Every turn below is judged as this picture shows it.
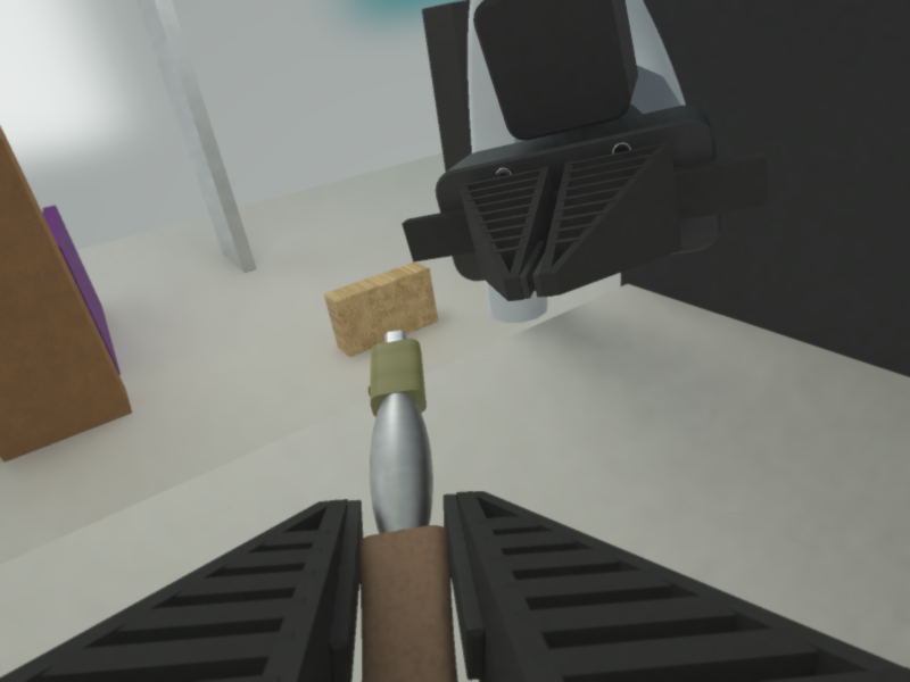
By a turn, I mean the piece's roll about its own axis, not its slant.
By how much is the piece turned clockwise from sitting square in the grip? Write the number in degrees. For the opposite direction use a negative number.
-8.8

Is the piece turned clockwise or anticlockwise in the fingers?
anticlockwise
